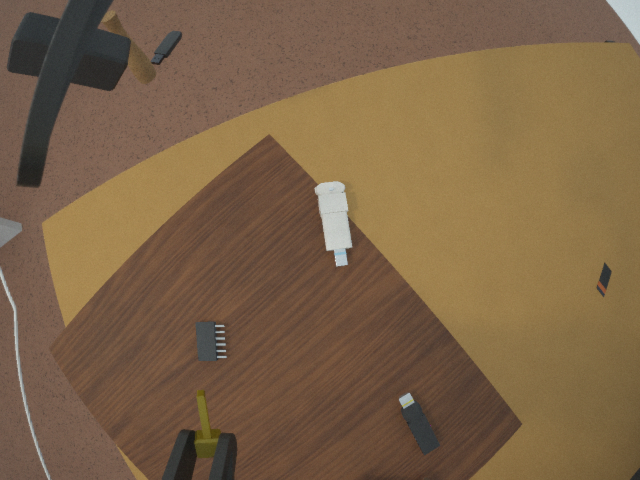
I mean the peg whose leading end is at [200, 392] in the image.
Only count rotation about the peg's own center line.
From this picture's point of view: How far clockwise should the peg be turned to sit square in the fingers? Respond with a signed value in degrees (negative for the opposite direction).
18
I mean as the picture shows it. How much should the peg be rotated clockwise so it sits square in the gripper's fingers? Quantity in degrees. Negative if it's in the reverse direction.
18
